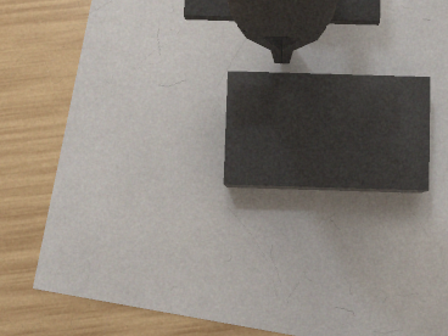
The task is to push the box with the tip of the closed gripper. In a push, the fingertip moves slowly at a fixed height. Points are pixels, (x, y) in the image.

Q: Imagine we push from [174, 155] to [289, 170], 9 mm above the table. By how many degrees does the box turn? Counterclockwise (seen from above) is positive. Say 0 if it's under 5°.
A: 10
